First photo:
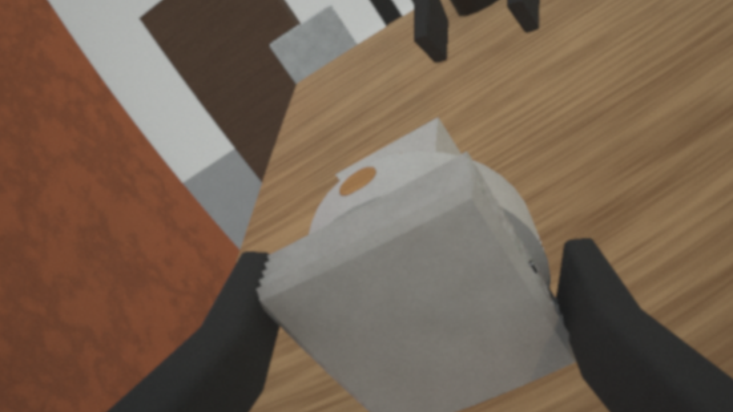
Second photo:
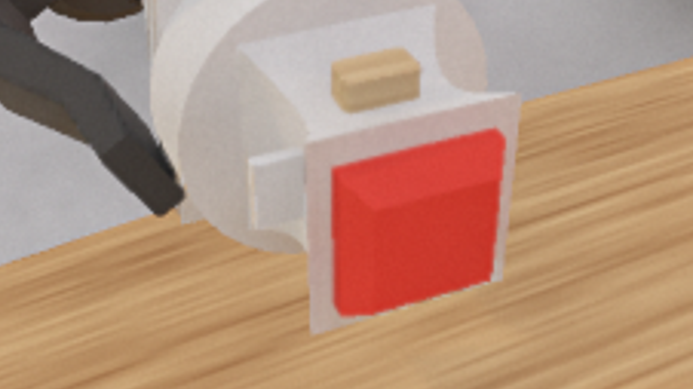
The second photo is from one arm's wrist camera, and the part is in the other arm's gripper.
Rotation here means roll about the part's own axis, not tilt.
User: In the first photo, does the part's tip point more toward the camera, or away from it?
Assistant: Away
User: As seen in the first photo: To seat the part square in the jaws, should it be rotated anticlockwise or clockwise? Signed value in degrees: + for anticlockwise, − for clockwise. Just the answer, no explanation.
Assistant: -29
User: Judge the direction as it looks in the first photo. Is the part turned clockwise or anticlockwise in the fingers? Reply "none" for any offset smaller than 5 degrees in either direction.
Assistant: Anticlockwise
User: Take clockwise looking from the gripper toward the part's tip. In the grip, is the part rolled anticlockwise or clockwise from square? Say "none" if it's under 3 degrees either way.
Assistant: Anticlockwise
